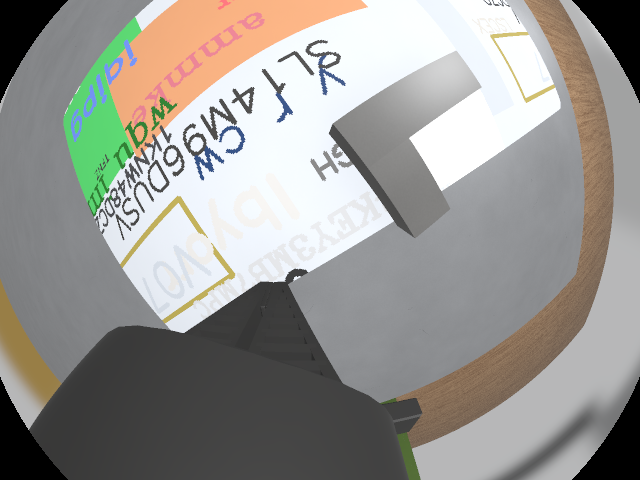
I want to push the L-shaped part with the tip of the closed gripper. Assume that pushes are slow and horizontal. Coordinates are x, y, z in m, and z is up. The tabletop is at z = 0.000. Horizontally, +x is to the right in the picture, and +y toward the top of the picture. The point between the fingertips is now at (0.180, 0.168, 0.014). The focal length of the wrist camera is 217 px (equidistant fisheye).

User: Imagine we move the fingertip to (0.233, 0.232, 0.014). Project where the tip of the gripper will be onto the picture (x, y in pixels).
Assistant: (388, 159)

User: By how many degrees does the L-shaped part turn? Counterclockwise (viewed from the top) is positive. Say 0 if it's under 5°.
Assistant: 0

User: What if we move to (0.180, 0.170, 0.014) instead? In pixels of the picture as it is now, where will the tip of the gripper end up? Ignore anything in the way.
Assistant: (273, 287)
